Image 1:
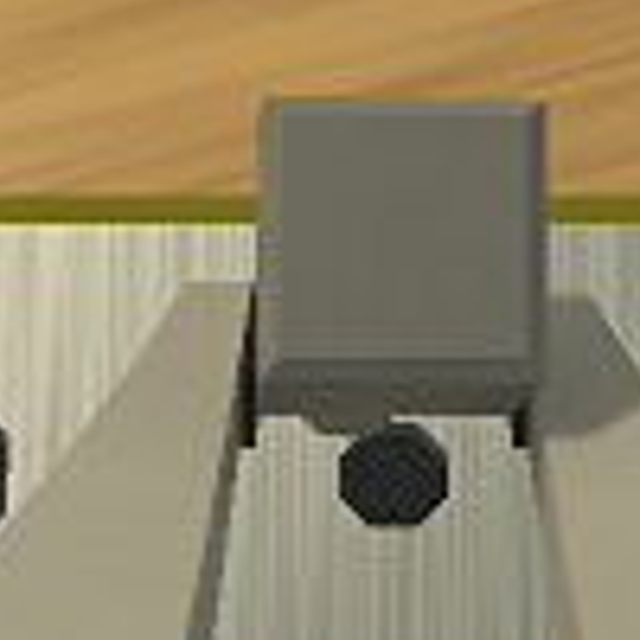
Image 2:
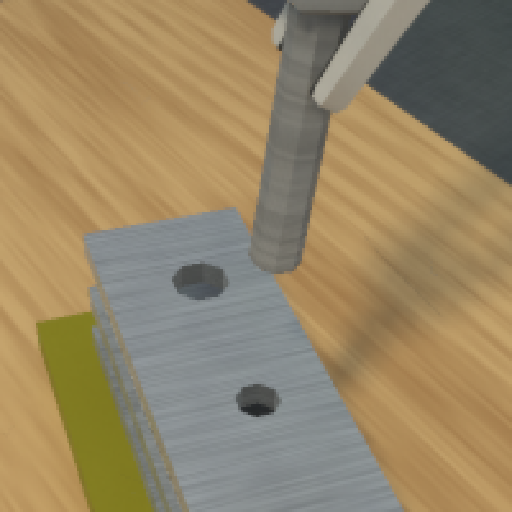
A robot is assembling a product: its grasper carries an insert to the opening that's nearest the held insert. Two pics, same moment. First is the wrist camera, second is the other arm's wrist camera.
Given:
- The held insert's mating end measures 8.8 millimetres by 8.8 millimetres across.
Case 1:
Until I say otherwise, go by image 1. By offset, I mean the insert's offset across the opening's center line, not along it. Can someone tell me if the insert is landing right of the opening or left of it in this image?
It's landing left of it.

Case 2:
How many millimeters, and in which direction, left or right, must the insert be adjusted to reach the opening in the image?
3.5 mm, right

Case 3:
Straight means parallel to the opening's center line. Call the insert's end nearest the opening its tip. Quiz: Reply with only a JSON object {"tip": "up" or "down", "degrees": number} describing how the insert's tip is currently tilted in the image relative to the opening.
{"tip": "up", "degrees": 7}

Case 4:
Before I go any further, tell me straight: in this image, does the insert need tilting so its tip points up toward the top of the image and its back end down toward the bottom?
No

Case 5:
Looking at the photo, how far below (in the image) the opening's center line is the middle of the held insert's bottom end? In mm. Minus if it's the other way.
0.2
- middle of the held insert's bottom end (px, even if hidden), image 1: (346,374)
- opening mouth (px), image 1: (394,475)
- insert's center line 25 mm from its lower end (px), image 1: (362,336)
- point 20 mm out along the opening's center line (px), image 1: (395,427)
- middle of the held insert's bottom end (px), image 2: (274,261)
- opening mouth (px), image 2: (257,400)
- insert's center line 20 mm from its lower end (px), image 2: (292,161)
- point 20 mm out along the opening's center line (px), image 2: (262,329)
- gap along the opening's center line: 39.6 mm
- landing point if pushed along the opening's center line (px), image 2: (264,411)
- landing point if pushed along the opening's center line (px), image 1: (352,477)

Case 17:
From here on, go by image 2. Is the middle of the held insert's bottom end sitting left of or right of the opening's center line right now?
right

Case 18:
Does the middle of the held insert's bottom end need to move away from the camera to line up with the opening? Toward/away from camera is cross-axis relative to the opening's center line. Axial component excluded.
yes

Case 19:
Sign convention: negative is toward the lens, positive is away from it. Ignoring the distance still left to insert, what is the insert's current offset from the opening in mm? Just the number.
-3.2
